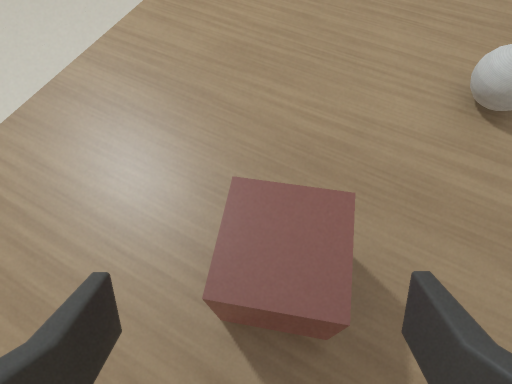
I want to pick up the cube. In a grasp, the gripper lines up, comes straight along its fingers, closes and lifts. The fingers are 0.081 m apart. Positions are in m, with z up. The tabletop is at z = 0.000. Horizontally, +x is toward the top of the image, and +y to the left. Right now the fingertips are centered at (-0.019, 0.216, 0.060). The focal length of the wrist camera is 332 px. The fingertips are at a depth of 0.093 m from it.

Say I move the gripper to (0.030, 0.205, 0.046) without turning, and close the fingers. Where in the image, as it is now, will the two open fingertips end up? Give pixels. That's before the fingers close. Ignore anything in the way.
(185, 182) and (395, 179)

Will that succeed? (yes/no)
yes

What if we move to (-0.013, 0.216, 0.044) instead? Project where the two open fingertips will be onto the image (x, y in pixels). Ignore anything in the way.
(139, 295) and (383, 295)
